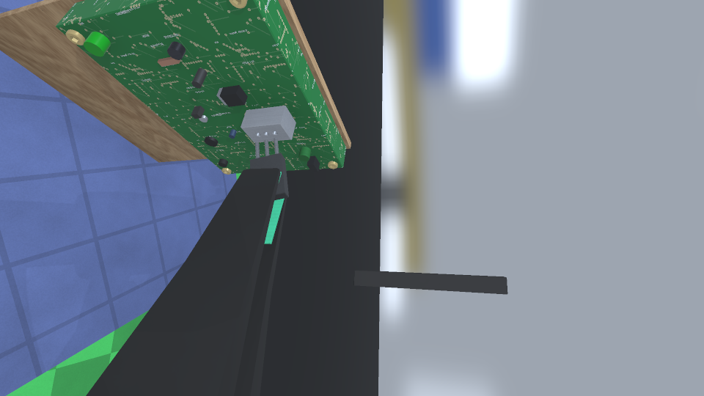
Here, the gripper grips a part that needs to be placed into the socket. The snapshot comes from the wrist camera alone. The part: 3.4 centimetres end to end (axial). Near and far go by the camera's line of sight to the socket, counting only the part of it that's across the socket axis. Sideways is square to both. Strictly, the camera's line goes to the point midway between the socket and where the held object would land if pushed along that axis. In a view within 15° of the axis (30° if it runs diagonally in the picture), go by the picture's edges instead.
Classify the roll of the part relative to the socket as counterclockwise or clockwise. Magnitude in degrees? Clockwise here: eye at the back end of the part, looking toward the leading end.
Clockwise, 8 degrees
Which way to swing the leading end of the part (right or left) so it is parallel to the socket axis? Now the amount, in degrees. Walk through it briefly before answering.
Leading end at (266, 141)
10 mm back along its center line: (267, 157)
If it were straight, that would be at (261, 156)
The difference has a component of 5.7 px right
At about 2.05 px/mm, that's 5.7 / 2.05 = 2.8 mm
Its back end leans asin(2.8 / 10) = 16° that way, so its leading end points left
Answer: Right, 16 degrees
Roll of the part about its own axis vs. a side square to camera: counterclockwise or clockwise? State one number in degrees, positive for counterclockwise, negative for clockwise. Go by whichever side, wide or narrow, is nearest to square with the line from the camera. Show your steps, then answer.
Across its leading end, its midline runs from (255, 143) to (277, 138)
Square to the camera, that would run from (254, 141) to (278, 140)
So it's rolled about 19° counterclockwise
Answer: 19
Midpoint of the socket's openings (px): (266, 133)
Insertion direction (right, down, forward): [0.11, -0.89, 0.45]
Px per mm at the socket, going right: 2.0
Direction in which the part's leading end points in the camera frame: [-0.17, -0.90, 0.40]
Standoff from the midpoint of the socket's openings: 4.6 mm
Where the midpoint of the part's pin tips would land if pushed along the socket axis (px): (268, 133)
